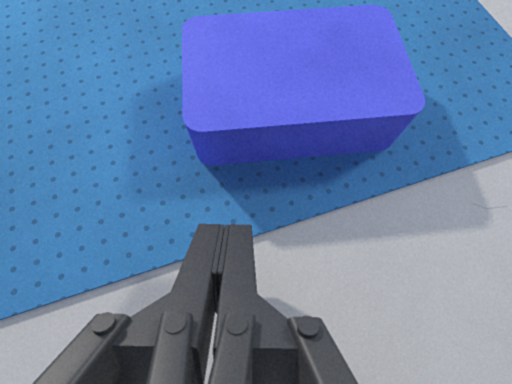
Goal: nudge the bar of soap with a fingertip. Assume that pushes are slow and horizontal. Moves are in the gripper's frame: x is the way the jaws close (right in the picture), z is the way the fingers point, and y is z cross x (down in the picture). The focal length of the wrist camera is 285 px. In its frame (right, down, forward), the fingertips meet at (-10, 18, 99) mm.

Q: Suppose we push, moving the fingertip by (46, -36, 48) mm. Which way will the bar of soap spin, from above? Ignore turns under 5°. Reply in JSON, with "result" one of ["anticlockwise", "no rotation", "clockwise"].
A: {"result": "anticlockwise"}
